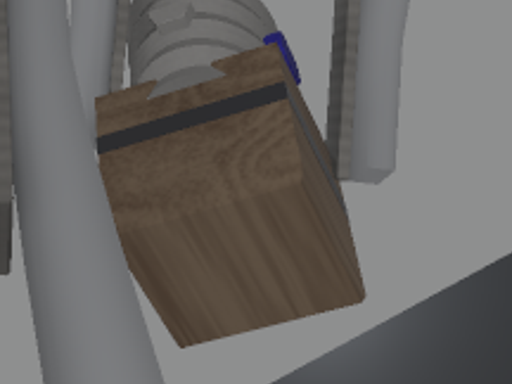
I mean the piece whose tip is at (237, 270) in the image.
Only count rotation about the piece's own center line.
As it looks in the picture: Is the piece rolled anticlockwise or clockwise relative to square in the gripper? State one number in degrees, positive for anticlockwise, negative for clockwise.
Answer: +26.8
